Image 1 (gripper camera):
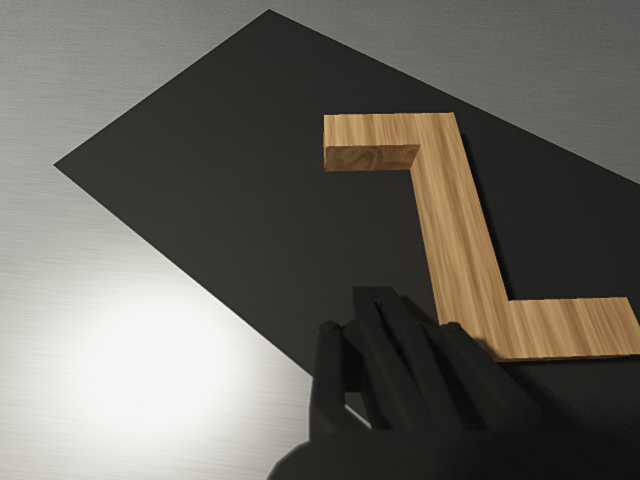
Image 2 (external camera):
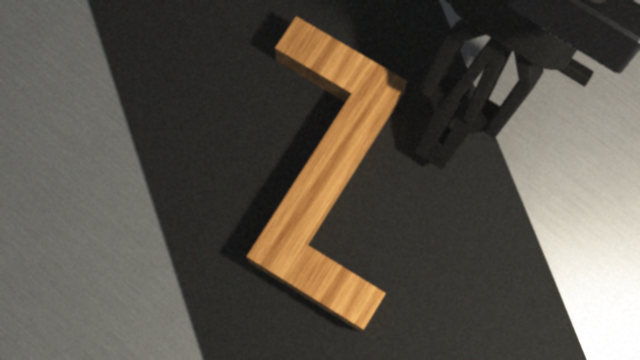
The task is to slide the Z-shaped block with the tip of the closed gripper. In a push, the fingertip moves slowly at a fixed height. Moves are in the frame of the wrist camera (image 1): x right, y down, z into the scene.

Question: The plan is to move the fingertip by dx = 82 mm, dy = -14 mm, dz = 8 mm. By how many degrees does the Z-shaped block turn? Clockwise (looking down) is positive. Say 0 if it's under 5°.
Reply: -34

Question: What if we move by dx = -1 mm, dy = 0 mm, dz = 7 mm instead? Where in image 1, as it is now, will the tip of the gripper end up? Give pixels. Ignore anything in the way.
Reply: [367, 304]

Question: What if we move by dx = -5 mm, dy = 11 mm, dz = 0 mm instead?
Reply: [361, 329]

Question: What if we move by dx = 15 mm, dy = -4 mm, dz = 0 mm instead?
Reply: [402, 299]
